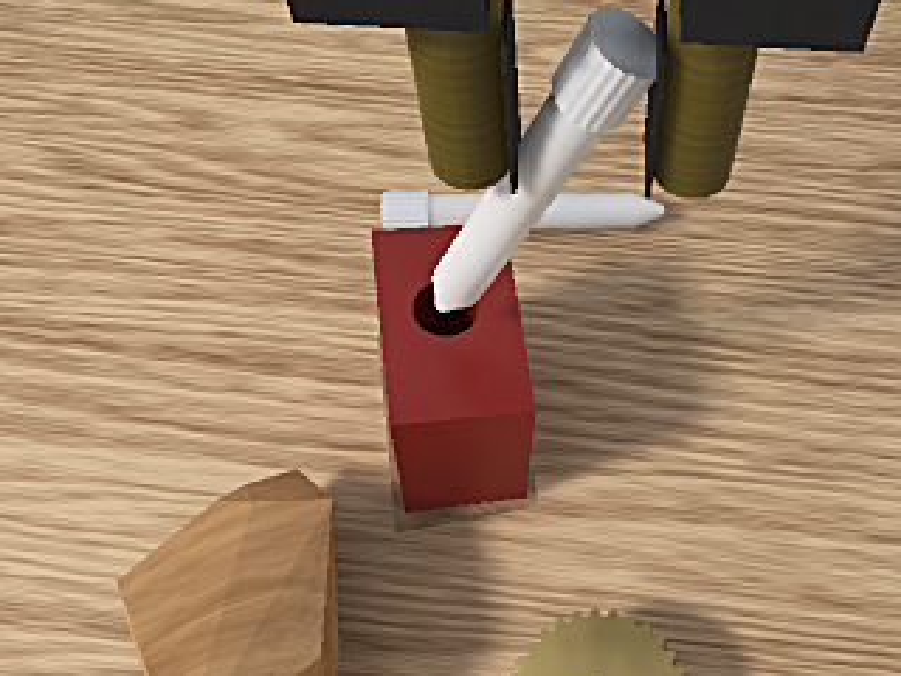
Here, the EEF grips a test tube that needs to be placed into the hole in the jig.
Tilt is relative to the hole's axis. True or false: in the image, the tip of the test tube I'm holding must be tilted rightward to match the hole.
True

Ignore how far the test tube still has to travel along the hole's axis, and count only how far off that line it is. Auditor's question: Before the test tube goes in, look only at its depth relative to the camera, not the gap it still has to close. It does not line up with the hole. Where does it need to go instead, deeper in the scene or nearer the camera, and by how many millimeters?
Deeper in the scene, 5.5 mm

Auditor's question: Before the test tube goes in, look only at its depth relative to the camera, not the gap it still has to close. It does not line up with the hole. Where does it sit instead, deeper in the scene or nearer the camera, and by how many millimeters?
Nearer the camera, 5.5 mm

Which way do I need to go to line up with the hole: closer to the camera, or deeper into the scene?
Deeper into the scene.
